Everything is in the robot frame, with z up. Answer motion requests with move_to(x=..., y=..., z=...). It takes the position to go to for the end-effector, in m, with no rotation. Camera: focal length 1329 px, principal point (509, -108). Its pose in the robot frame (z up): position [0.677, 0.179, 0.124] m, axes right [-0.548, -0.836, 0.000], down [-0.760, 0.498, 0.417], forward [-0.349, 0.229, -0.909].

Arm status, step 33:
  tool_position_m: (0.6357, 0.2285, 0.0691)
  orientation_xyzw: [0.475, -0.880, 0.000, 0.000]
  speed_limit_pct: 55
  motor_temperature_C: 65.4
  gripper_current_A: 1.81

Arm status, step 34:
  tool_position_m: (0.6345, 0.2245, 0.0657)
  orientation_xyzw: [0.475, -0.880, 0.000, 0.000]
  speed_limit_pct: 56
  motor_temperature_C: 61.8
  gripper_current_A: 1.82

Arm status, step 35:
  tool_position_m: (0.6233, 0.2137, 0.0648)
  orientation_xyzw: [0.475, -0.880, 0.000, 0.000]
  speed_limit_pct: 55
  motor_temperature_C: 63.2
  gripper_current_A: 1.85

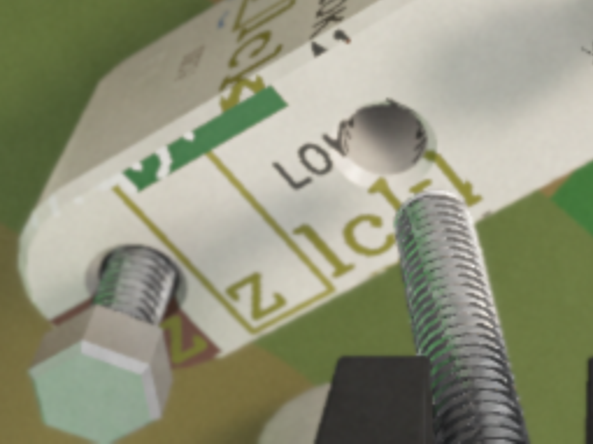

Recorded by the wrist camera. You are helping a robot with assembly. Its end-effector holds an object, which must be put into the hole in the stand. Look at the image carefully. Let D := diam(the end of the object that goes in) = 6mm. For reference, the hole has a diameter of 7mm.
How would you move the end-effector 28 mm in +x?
move_to(x=0.6513, y=0.2137, z=0.0648)
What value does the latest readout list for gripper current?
1.85 A
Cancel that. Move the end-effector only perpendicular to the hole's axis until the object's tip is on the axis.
move_to(x=0.6260, y=0.2171, z=0.0648)
